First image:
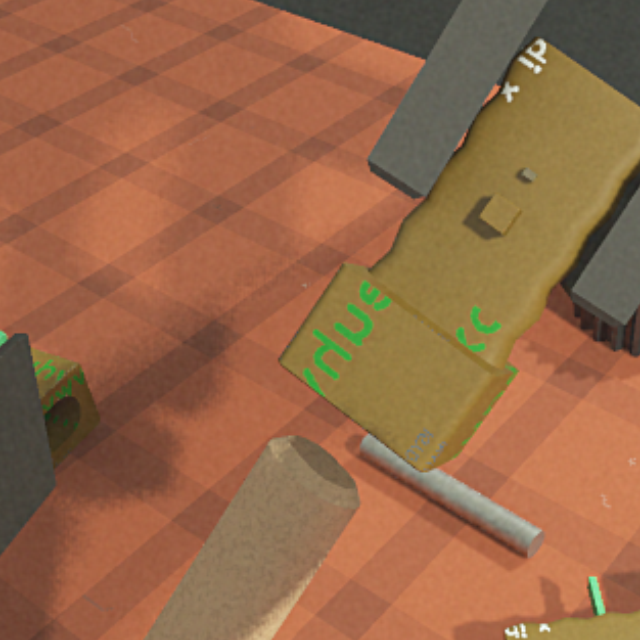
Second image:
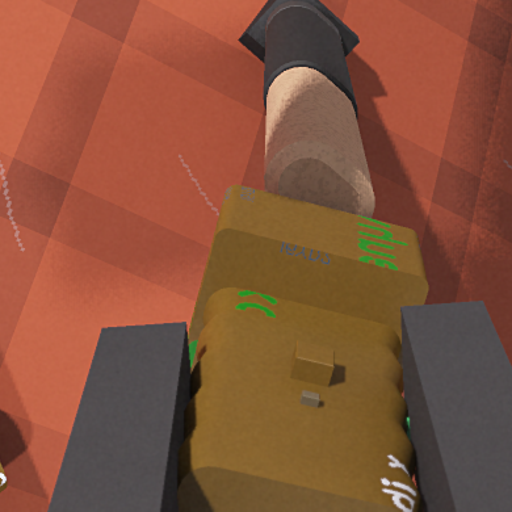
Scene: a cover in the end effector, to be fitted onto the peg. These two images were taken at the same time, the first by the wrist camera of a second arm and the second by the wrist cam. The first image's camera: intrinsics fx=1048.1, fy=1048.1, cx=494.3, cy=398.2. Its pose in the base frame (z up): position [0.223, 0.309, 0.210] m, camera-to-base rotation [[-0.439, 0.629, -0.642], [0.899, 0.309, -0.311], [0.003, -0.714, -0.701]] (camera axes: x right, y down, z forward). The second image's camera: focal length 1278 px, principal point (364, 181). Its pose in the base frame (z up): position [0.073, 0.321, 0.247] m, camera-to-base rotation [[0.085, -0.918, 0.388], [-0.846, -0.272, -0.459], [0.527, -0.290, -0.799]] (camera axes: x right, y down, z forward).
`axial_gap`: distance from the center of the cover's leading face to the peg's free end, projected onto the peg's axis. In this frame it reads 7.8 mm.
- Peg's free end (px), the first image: (322, 461)
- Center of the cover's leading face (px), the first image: (371, 411)
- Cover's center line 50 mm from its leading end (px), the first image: (562, 138)
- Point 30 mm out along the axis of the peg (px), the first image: (433, 290)
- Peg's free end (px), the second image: (320, 197)
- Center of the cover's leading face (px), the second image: (304, 280)
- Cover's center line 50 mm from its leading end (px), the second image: (298, 467)
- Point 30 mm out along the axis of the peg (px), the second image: (328, 273)
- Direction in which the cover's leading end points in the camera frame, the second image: [-0.03, -0.31, 0.95]
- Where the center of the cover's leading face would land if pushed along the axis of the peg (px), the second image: (302, 260)
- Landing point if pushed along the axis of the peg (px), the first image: (345, 452)
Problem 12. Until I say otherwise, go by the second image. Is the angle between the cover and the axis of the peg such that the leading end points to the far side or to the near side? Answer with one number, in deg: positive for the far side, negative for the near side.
-1
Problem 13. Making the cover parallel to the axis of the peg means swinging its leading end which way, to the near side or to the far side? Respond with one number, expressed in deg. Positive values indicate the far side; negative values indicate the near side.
1
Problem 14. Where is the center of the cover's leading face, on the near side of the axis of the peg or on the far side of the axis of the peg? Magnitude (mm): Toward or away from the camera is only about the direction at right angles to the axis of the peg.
Far side, 9.5 mm
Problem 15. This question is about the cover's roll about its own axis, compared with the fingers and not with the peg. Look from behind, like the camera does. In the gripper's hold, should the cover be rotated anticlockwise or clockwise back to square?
It should be rotated anticlockwise by 18 degrees.
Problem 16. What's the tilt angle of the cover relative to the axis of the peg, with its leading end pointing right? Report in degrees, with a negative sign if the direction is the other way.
2
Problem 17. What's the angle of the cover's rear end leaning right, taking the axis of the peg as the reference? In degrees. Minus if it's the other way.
-2
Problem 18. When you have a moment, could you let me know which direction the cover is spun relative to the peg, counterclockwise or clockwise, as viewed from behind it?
Counterclockwise
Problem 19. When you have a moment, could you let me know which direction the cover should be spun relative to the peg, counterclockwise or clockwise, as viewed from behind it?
Clockwise
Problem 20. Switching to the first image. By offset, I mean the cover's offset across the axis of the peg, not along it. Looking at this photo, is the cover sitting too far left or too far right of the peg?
It's sitting too far right.
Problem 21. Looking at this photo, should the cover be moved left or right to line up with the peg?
It should be moved left.
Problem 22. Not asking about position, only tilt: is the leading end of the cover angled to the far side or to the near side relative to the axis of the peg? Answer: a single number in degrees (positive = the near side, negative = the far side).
1
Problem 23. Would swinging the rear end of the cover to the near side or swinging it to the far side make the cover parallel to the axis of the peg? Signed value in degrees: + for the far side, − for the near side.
-1
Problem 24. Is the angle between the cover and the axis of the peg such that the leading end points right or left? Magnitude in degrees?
Left, 2°
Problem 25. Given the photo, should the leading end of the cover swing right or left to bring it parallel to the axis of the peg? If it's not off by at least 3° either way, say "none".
none
